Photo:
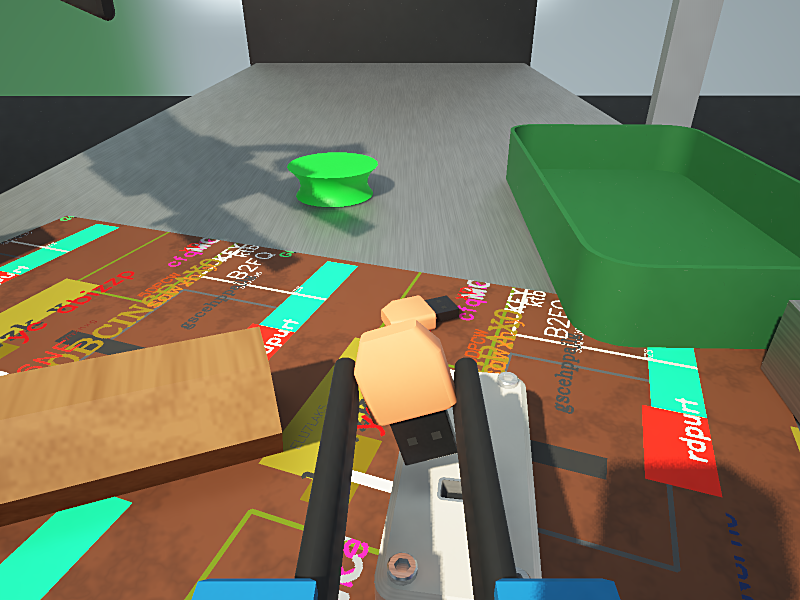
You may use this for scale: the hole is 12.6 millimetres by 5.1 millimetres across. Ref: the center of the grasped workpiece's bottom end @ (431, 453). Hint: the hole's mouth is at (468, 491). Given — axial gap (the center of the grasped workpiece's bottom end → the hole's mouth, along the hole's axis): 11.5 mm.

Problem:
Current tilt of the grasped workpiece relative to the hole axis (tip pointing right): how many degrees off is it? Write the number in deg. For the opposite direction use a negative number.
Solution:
19
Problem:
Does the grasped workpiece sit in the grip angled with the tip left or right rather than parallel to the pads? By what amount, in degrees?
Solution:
18° right
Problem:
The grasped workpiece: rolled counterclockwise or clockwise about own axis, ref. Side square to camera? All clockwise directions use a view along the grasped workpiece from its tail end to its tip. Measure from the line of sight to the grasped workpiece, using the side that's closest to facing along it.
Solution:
clockwise
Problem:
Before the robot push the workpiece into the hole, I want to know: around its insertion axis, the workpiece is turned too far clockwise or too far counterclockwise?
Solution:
Too far counterclockwise
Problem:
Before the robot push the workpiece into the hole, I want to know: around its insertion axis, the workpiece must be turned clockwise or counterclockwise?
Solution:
Clockwise
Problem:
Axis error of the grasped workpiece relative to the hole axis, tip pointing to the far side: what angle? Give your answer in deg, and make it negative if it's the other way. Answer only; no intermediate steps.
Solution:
-8
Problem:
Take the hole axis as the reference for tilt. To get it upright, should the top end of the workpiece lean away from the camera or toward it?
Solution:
toward
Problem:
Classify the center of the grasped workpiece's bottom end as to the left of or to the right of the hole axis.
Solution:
left
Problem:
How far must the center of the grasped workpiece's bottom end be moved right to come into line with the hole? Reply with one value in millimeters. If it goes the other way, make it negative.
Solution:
8.6
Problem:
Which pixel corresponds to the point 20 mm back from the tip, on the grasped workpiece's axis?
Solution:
(404, 375)
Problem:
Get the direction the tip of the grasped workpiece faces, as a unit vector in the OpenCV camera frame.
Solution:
[0.30, 0.90, 0.32]
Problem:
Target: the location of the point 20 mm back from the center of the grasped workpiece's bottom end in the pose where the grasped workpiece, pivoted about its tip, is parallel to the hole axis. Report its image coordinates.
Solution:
(434, 381)
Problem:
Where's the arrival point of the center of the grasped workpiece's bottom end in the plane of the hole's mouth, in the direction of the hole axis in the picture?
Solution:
(430, 489)
